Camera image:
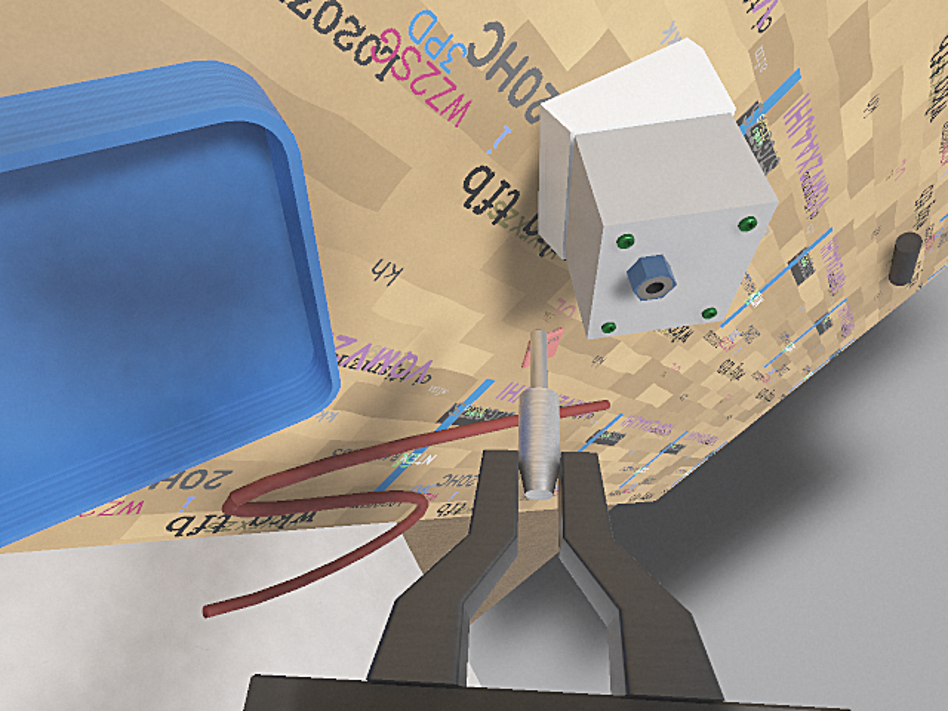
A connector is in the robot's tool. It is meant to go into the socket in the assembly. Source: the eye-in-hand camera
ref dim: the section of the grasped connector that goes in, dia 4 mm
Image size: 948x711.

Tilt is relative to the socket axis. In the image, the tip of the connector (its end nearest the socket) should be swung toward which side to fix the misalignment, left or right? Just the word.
left
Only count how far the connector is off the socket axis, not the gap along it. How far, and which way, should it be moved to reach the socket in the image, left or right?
28.9 mm right
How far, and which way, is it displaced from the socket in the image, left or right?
28.9 mm left
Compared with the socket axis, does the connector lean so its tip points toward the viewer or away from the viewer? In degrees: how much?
Away, 4°
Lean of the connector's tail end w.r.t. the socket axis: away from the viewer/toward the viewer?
Toward
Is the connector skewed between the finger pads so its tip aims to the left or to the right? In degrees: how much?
0°
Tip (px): x=538, y=332
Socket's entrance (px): x=654, y=287
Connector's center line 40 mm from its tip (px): x=539, y=492
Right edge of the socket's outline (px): x=664, y=285
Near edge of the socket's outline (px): x=654, y=282
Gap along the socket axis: 5.5 mm
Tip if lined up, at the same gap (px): x=661, y=306
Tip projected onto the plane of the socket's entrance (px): x=534, y=313
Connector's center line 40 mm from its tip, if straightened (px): x=572, y=492
